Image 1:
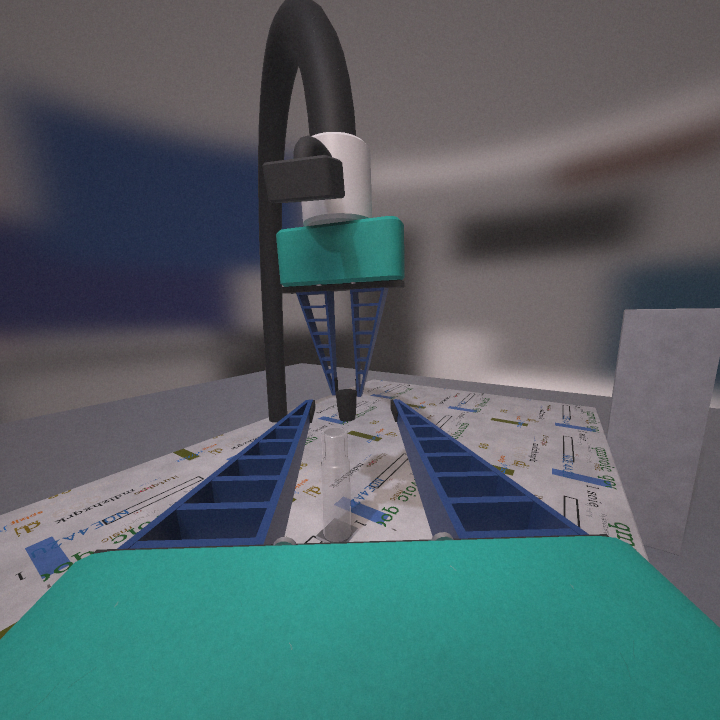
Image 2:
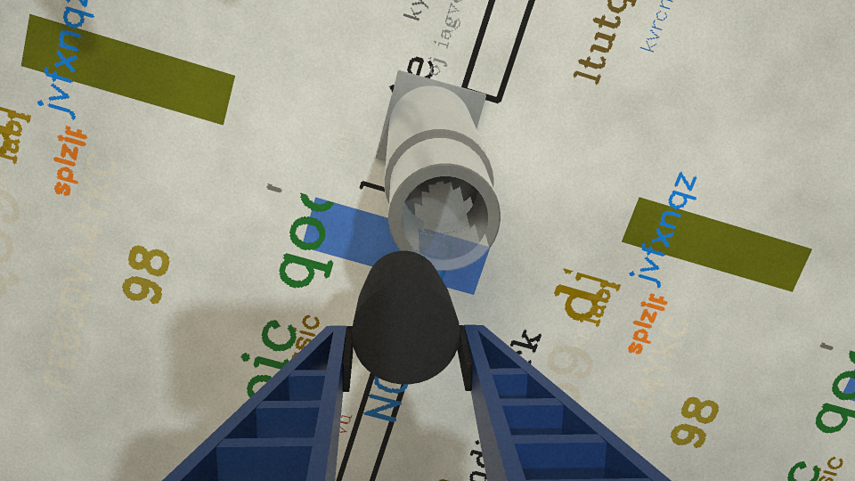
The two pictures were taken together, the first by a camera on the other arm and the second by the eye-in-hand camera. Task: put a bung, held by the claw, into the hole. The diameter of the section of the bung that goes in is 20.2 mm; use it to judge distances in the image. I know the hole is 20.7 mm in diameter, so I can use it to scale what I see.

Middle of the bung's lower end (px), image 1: (347, 418)
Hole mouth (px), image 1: (334, 431)
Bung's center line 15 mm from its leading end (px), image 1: (346, 404)
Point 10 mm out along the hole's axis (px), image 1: (334, 422)
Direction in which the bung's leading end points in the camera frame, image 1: [0.04, 0.98, 0.20]
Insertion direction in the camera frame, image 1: [0.01, 0.98, 0.18]
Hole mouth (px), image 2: (444, 218)
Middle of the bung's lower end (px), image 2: (403, 285)
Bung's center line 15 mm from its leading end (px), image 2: (404, 309)
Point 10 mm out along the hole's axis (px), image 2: (446, 231)
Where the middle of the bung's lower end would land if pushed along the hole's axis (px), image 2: (403, 269)
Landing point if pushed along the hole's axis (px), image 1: (347, 428)
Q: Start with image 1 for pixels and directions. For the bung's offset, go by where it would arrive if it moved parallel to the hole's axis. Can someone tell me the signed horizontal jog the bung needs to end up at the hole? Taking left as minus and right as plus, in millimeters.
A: -13.8 mm
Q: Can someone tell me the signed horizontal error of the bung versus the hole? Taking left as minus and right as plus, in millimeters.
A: +13.8 mm
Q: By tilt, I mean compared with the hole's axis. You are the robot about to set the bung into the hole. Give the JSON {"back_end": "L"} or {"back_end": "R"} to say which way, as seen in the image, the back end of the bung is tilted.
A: {"back_end": "L"}
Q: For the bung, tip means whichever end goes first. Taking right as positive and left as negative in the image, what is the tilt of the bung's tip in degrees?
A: 2°
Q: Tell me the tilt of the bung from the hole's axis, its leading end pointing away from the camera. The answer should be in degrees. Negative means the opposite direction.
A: 1
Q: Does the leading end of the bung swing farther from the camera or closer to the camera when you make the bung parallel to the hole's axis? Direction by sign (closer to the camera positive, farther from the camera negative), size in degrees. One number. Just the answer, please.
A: 1
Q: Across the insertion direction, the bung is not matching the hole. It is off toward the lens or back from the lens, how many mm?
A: Back from the lens, 8.6 mm.
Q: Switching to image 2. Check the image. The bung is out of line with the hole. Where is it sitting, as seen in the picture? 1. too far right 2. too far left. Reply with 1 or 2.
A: 2
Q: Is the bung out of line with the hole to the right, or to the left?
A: left
